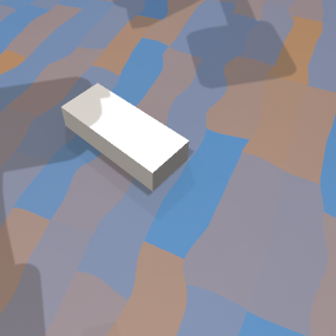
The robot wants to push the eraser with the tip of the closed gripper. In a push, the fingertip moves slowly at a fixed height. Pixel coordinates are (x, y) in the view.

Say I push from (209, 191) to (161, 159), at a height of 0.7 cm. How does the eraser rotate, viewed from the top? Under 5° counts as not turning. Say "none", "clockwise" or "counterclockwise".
none
